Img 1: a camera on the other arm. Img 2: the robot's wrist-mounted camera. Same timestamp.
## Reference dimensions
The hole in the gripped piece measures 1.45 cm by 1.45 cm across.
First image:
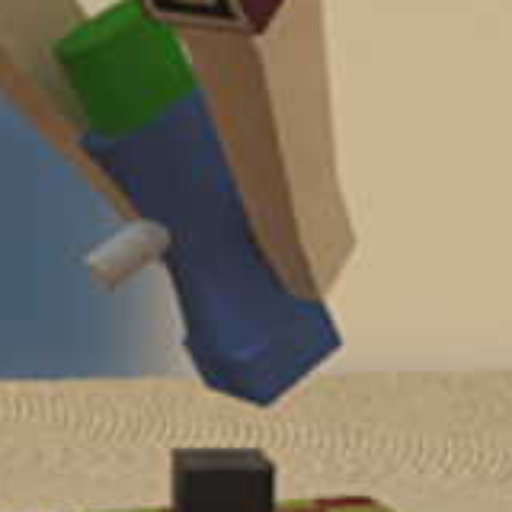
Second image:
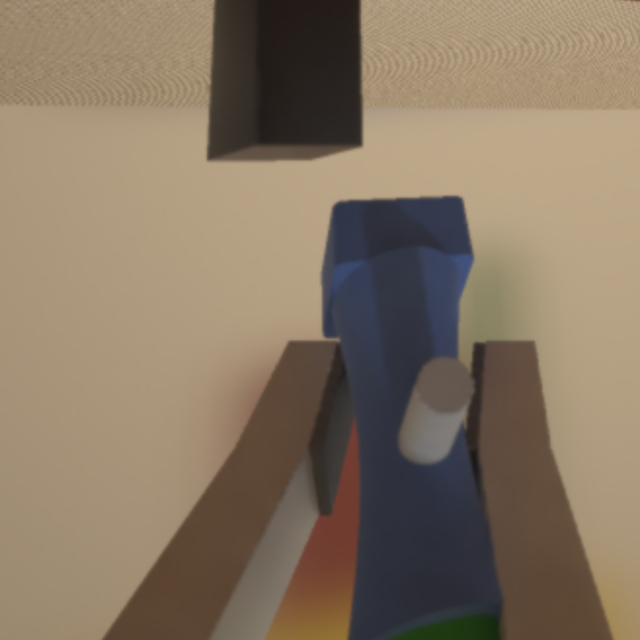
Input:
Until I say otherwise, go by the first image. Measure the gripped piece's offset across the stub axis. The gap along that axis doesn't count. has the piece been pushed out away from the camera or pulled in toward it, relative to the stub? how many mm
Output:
pushed out away from the camera, 25 mm
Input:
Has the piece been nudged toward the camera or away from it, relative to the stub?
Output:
Away from it
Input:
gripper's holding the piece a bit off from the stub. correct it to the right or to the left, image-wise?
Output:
to the left
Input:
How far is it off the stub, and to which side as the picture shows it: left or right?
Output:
8 mm to the right
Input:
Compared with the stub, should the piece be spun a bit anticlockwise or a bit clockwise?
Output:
clockwise
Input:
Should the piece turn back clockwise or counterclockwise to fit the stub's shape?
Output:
clockwise
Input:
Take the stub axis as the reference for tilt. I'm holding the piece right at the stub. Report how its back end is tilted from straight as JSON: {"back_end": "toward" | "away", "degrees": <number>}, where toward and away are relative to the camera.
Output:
{"back_end": "toward", "degrees": 22}
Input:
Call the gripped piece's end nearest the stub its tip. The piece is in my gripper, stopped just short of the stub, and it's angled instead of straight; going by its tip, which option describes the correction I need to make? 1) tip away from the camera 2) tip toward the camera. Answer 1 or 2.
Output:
2
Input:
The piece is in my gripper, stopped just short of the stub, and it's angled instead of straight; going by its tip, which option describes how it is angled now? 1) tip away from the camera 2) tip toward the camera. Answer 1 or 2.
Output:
1
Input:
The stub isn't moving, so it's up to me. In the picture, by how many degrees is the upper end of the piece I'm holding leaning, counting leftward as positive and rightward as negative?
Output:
25°
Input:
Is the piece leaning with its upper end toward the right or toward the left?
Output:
Its upper end is leaning toward the left.
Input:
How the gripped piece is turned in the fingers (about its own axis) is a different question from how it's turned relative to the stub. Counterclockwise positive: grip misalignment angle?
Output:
-15°
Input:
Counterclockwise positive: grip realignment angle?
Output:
+15°
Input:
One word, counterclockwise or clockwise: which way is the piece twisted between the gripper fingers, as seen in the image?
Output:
clockwise
